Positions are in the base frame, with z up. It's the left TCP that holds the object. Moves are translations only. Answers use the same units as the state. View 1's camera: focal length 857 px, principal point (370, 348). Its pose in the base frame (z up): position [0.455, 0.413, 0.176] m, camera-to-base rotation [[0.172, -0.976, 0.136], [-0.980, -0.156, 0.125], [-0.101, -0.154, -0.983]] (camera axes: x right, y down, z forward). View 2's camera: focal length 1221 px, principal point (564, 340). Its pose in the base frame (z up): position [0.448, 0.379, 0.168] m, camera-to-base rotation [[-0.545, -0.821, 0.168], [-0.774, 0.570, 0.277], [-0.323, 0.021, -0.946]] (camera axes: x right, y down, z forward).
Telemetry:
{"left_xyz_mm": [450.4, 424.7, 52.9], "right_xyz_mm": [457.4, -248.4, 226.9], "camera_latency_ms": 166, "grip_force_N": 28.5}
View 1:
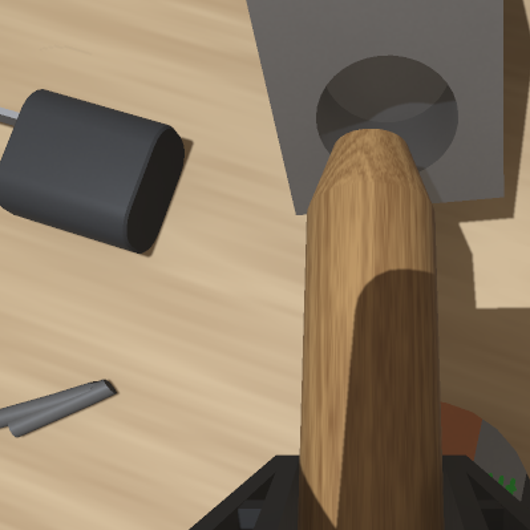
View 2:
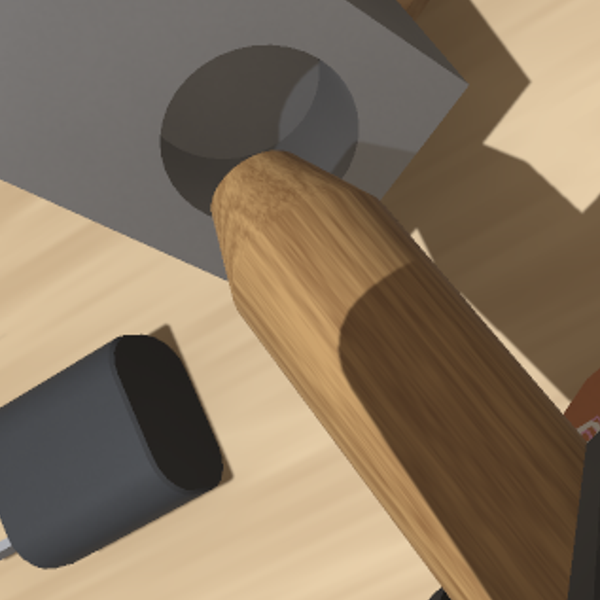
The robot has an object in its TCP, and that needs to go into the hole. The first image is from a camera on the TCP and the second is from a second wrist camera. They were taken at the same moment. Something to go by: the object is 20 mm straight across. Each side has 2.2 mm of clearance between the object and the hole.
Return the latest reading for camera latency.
166 ms
